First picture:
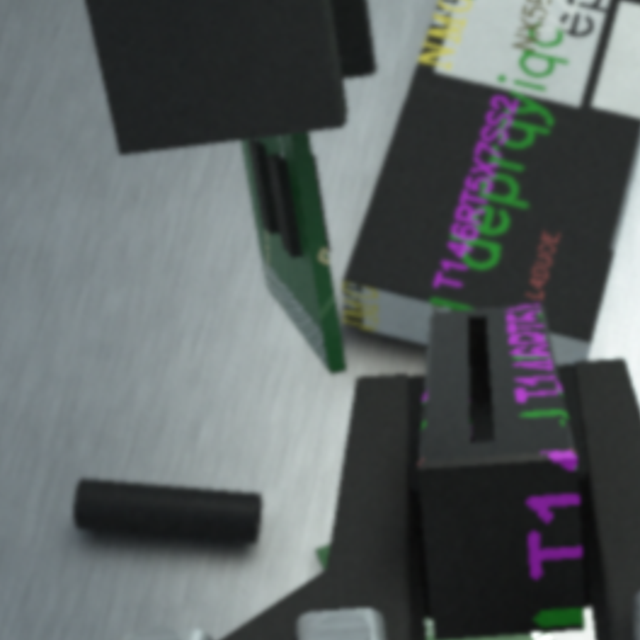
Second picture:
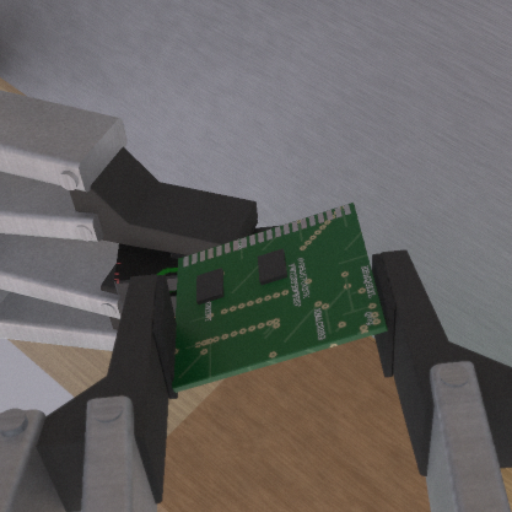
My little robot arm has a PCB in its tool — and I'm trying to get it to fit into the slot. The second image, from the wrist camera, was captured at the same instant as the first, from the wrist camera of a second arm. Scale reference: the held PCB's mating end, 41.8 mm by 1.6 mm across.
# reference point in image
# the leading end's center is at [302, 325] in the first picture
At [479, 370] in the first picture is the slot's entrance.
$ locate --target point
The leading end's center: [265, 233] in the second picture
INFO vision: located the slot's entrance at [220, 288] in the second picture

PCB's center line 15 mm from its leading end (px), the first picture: [277, 179]
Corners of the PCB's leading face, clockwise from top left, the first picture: [266, 289], [280, 287], [347, 371], [329, 374]
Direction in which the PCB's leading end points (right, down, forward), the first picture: [0.12, 0.92, 0.36]
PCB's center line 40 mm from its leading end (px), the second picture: [277, 358]
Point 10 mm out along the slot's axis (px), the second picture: [221, 317]
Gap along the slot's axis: 2.6 mm
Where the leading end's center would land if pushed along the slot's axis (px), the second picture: [264, 226]
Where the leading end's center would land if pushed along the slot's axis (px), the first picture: [304, 350]
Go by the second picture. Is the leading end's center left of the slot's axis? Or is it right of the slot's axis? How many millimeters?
Right, 11.1 mm
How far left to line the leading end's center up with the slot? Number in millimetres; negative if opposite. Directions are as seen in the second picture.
11.1
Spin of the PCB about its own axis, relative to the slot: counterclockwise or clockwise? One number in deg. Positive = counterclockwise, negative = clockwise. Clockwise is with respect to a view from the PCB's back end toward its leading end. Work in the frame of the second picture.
15.0
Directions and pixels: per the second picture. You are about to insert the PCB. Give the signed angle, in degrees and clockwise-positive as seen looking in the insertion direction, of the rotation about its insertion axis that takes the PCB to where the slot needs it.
+15.0°
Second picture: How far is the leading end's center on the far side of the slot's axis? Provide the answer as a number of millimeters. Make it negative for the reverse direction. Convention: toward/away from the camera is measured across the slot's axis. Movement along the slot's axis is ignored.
-18.7
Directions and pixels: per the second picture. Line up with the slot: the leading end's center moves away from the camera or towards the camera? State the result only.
Away
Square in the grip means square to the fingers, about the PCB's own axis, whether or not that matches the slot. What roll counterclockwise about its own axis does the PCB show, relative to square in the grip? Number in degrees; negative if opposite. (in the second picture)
14.9
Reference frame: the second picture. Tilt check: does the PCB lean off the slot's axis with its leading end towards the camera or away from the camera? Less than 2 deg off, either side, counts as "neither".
Away
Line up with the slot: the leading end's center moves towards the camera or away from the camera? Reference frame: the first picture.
Towards
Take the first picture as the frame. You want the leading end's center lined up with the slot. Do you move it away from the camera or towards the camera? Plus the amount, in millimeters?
Towards, 13.4 mm
